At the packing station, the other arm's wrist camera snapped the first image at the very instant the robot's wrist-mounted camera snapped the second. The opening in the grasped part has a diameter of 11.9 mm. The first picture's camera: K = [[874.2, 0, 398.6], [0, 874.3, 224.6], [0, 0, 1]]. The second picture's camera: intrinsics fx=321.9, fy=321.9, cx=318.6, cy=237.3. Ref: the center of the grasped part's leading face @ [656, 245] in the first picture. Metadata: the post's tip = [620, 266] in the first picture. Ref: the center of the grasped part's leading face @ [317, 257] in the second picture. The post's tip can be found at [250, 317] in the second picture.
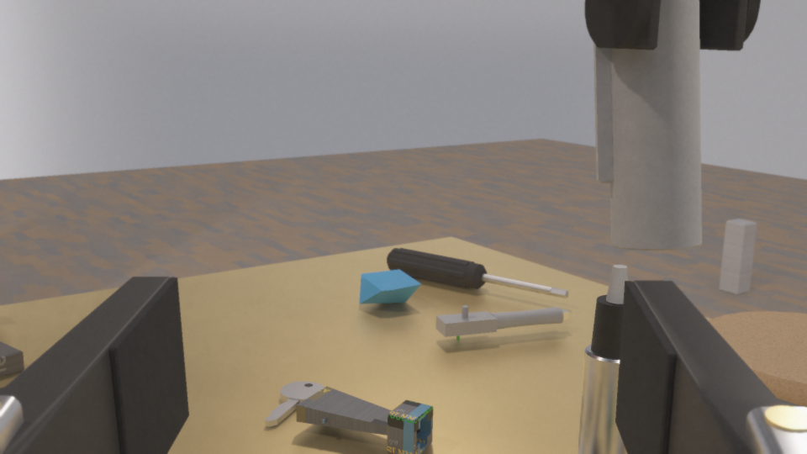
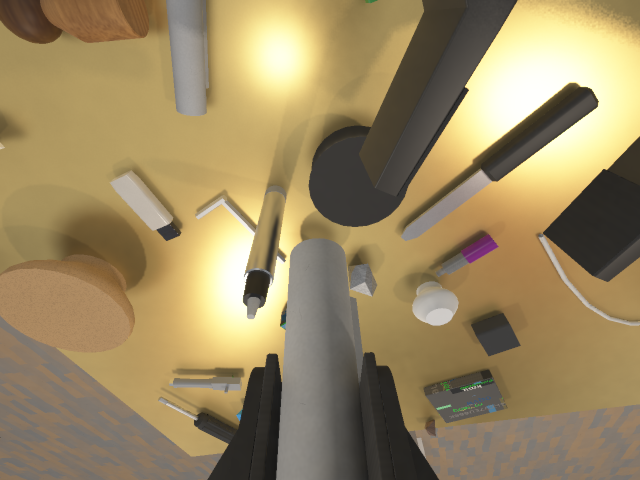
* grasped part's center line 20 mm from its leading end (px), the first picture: [654, 133]
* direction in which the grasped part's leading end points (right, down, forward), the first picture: [0.04, 1.00, 0.09]
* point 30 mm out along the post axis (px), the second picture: [236, 386]
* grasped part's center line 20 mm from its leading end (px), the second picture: [319, 320]
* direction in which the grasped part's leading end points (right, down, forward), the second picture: [-0.02, -0.70, 0.71]
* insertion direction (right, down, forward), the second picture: [-0.01, -0.60, 0.80]
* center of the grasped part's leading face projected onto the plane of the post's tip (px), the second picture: [317, 220]
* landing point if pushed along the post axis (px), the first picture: [647, 344]

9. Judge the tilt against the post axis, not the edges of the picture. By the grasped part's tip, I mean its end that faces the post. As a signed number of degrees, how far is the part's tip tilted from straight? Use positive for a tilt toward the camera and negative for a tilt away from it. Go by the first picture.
+6.2°

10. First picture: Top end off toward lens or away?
away

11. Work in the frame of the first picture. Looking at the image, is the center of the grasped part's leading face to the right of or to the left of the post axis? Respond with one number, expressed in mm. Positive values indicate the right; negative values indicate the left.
+6.8

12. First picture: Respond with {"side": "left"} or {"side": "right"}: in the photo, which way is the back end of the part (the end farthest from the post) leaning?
{"side": "left"}

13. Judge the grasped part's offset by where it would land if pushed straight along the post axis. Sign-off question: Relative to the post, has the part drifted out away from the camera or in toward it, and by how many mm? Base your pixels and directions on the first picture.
In toward the camera, 55.3 mm

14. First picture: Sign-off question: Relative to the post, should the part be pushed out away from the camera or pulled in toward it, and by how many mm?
Out away from the camera, 55.3 mm

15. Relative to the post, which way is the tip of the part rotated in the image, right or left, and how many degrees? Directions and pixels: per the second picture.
Left, 2.0 degrees

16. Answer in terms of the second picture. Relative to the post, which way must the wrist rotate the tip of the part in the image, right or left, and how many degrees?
Right, 2.0 degrees
